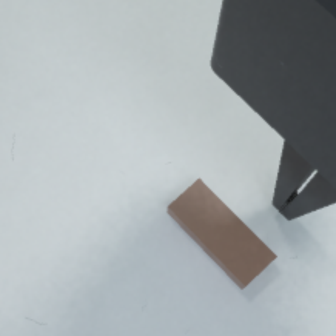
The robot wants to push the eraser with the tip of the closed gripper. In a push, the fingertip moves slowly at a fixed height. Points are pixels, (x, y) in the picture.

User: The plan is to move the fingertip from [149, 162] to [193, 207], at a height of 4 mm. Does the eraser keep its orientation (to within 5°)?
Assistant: Yes
